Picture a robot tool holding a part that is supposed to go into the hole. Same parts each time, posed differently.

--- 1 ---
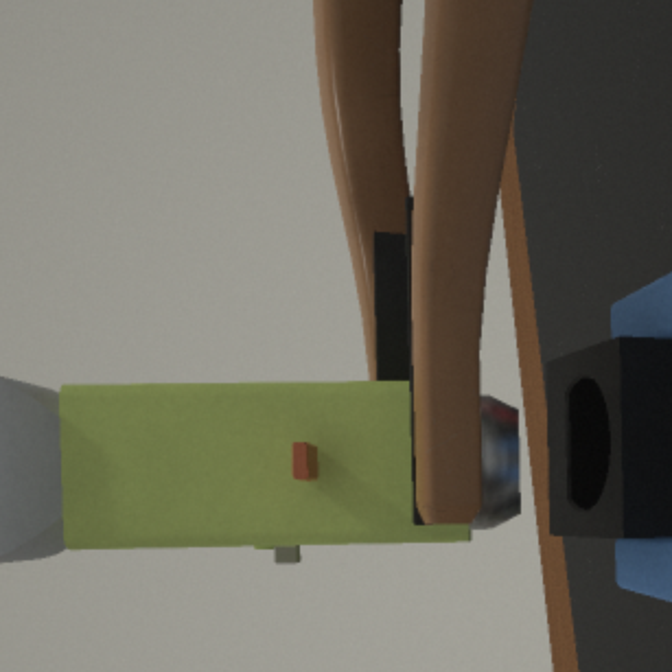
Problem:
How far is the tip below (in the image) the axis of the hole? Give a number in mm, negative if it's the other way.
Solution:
2.1
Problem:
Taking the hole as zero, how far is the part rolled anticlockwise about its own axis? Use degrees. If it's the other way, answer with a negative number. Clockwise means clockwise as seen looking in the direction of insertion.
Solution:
0

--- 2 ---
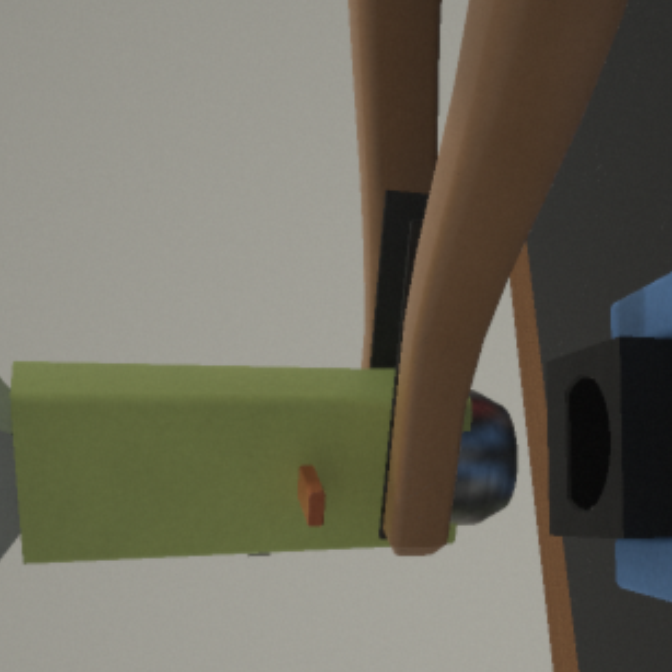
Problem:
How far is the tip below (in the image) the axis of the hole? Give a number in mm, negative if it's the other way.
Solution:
1.6
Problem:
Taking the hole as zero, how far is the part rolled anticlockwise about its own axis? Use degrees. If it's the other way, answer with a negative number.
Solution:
-29

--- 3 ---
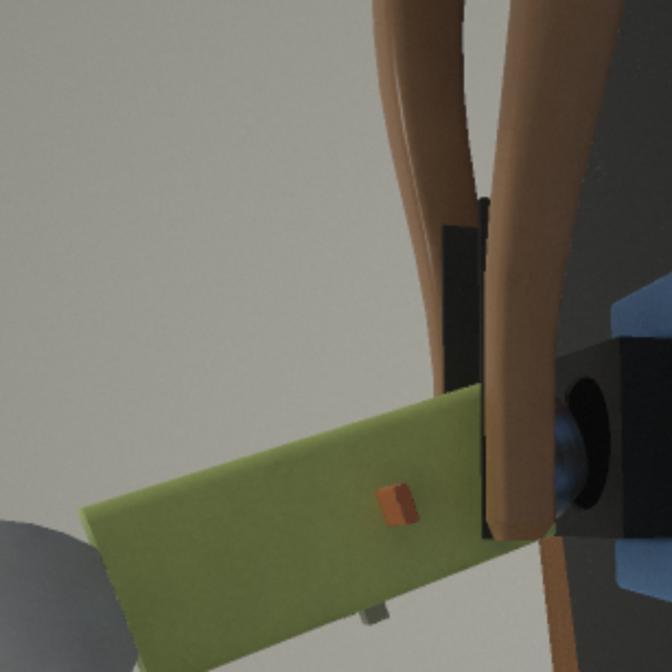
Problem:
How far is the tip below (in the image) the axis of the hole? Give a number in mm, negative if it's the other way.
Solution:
0.0
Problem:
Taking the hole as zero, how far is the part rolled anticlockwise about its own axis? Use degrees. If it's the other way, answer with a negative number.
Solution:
2

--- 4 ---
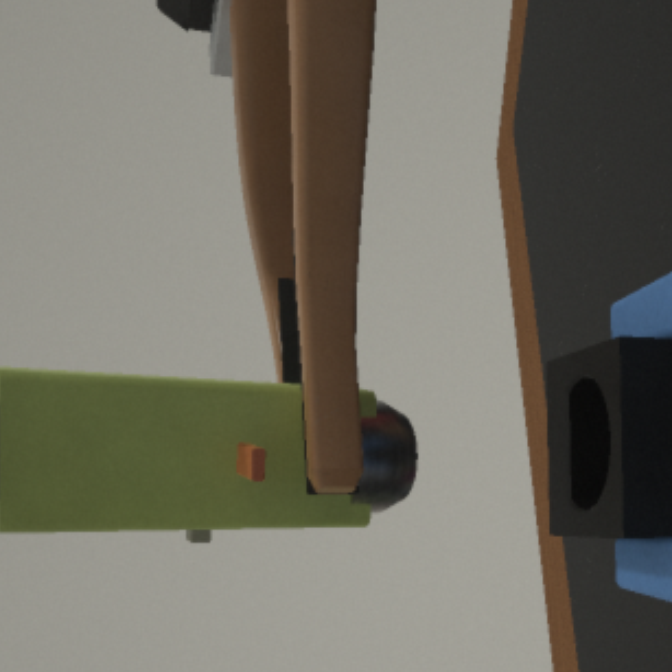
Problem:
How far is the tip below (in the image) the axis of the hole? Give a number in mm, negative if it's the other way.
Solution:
1.8
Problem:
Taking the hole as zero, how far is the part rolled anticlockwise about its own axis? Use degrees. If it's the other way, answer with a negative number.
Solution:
-10

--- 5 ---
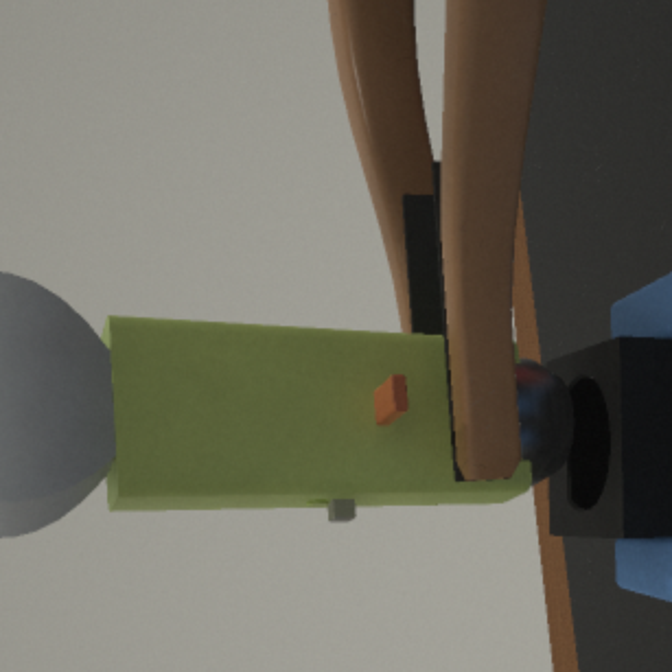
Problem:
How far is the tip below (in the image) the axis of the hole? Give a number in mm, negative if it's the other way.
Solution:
-2.3
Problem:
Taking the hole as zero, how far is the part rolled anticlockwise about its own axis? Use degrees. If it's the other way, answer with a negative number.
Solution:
10

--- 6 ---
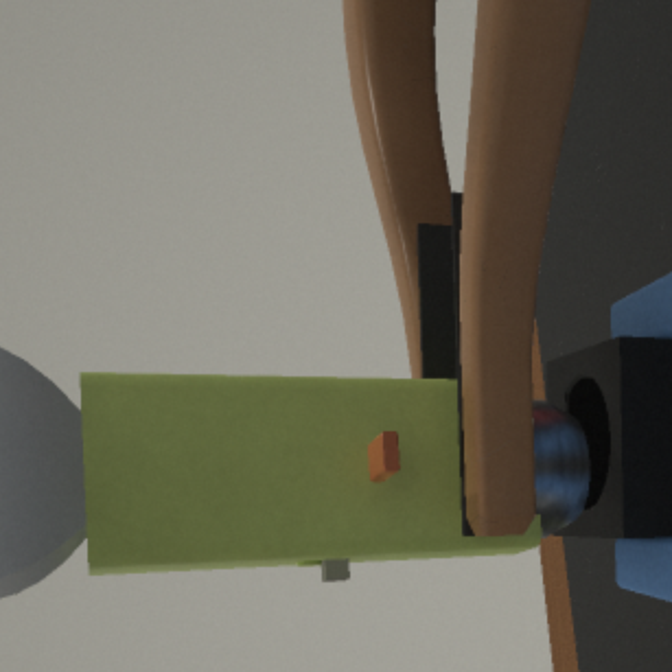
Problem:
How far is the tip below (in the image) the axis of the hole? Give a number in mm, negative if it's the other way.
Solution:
2.9
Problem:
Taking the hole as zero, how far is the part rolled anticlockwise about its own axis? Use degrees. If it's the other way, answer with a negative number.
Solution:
8
